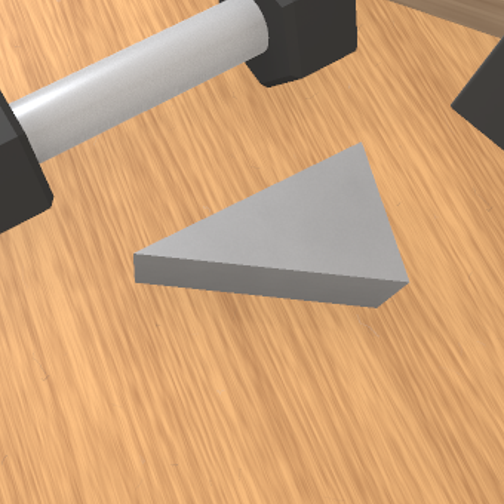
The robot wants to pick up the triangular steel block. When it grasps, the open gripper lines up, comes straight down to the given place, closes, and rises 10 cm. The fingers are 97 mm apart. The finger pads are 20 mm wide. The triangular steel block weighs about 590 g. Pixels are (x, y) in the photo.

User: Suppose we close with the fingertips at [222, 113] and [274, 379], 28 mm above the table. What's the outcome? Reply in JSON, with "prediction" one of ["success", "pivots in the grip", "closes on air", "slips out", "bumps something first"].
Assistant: {"prediction": "success"}
